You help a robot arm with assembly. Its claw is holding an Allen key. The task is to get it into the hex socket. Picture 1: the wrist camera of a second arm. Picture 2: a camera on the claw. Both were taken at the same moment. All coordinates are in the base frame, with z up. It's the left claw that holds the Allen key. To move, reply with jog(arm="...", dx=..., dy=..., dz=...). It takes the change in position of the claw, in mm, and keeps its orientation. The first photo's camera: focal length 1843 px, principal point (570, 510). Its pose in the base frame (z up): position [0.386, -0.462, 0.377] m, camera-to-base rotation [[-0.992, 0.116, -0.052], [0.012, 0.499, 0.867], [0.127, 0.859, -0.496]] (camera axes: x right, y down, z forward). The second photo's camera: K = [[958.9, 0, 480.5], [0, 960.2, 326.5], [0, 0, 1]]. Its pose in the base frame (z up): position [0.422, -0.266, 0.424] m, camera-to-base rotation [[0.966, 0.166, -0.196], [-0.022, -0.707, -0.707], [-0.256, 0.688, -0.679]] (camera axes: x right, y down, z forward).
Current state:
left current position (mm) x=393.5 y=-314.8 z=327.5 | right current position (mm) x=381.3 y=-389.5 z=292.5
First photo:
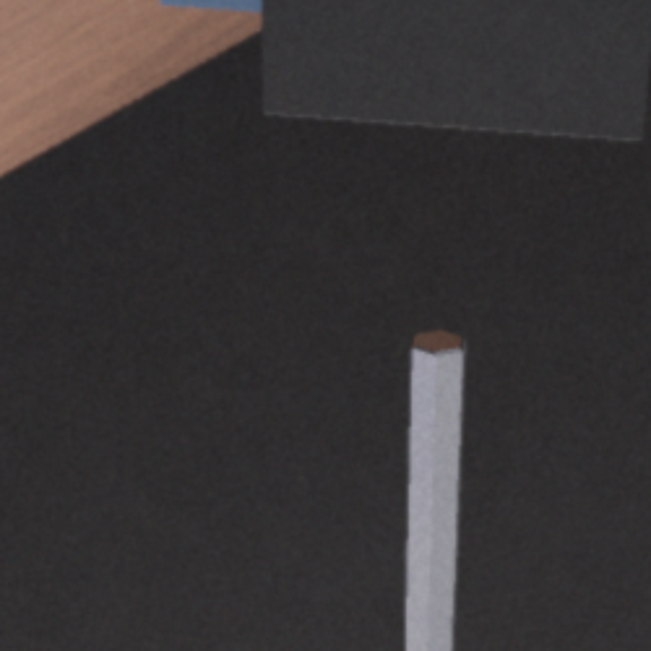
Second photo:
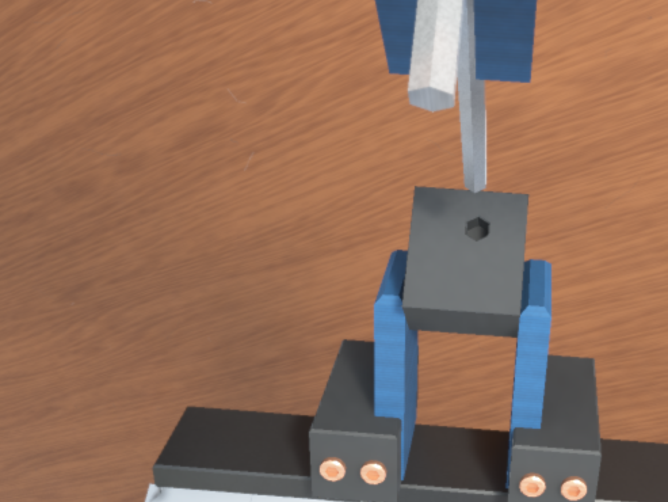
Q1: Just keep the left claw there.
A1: jog(arm="left", dx=0.0, dy=0.0, dz=0.0)
